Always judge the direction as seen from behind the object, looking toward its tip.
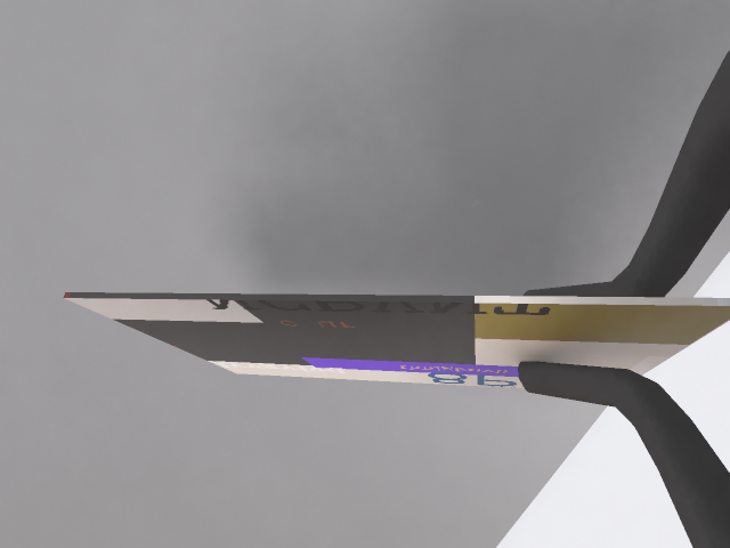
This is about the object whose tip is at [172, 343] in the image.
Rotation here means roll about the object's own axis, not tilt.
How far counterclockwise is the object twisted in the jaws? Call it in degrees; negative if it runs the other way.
-15

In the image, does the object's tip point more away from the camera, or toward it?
Away
